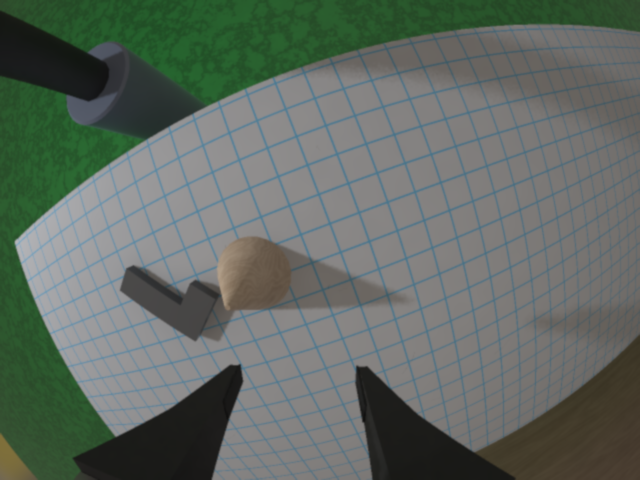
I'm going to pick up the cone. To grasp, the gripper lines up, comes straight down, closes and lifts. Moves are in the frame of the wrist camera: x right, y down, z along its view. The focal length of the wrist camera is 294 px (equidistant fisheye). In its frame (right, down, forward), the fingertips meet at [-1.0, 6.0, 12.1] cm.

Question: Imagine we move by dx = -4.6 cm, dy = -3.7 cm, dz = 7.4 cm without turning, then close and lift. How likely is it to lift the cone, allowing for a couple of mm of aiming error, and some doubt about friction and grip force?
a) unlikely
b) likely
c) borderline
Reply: a
